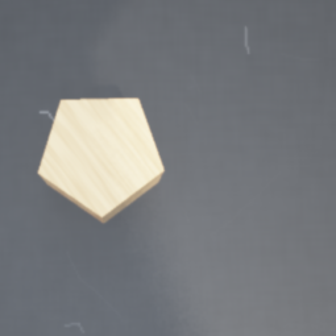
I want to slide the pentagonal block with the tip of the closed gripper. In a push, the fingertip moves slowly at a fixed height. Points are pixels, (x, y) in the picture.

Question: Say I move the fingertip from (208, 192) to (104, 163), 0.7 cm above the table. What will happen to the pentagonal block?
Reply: It slides along with almost no turn.
